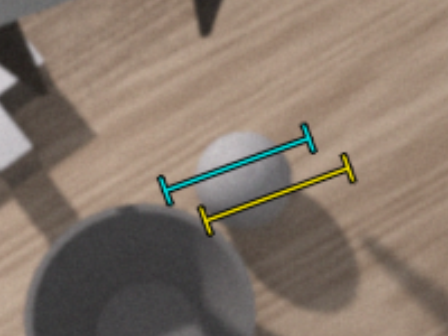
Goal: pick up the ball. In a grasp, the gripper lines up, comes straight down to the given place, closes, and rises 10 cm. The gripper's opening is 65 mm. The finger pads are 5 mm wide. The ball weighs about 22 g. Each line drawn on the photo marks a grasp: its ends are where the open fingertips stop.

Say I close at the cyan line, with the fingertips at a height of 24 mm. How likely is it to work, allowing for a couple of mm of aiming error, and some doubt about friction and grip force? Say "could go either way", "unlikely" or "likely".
likely
